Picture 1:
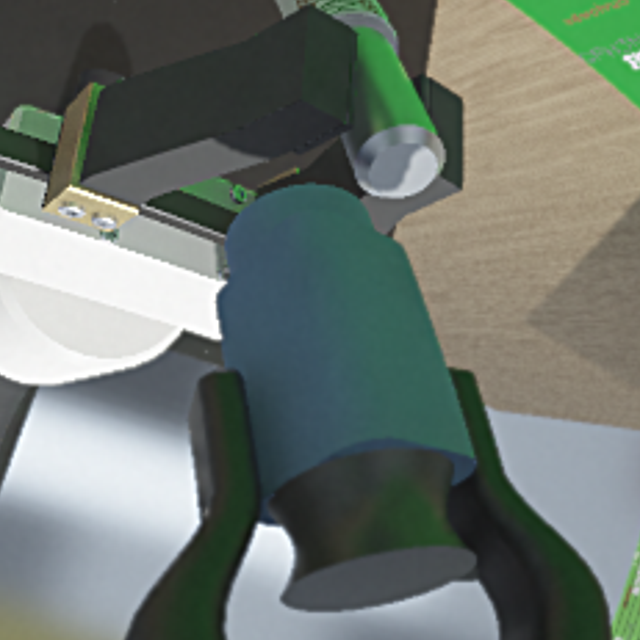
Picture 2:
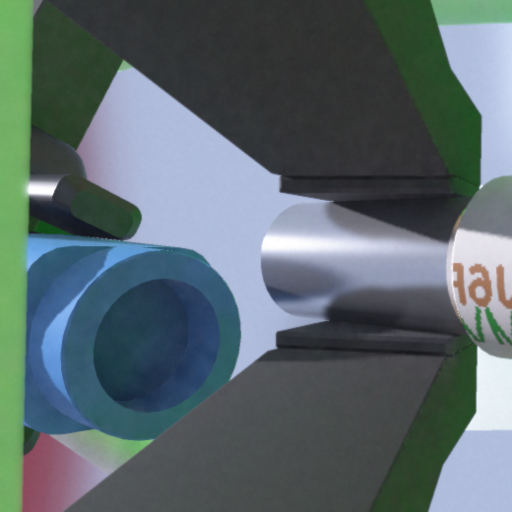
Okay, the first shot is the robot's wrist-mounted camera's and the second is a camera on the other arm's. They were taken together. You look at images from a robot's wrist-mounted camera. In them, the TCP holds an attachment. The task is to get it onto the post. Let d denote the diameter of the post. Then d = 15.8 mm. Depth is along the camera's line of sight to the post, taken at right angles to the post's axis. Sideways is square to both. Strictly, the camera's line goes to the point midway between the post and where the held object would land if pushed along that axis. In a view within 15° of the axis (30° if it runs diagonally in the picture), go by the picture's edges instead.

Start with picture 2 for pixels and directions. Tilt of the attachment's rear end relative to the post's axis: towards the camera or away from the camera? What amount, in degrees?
0 degrees
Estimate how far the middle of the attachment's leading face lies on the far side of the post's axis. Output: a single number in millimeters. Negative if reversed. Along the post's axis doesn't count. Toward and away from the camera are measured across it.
-15.1
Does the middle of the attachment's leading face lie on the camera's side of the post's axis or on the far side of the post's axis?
camera's side
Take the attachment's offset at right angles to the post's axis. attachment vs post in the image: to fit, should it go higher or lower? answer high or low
high
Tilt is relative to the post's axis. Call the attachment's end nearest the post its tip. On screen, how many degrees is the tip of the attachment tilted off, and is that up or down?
3°, down
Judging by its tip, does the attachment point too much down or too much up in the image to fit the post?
down
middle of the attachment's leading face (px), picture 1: (298, 237)
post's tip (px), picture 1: (403, 170)
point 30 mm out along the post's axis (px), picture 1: (457, 315)
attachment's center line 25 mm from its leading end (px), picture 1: (333, 366)
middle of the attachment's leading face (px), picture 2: (160, 345)
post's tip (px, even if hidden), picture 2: (299, 259)
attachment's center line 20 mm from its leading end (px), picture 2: (87, 325)
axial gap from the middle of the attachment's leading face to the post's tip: 6.7 mm
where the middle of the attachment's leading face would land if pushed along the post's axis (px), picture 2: (190, 350)
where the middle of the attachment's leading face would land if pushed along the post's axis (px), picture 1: (291, 209)
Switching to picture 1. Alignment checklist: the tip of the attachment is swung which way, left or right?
left
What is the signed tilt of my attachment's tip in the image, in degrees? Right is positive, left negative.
-2°
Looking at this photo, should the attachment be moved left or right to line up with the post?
It should be moved right.
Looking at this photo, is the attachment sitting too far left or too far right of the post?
It's sitting too far left.
